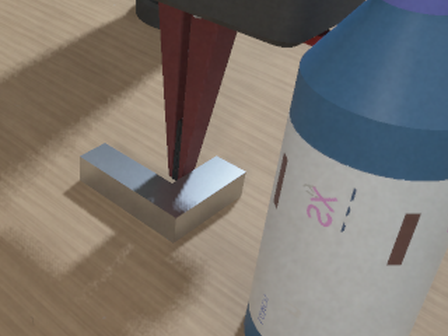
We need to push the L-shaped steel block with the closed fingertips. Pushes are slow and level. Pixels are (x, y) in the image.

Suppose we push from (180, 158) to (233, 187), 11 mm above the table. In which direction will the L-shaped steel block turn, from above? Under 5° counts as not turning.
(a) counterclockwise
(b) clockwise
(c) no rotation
b
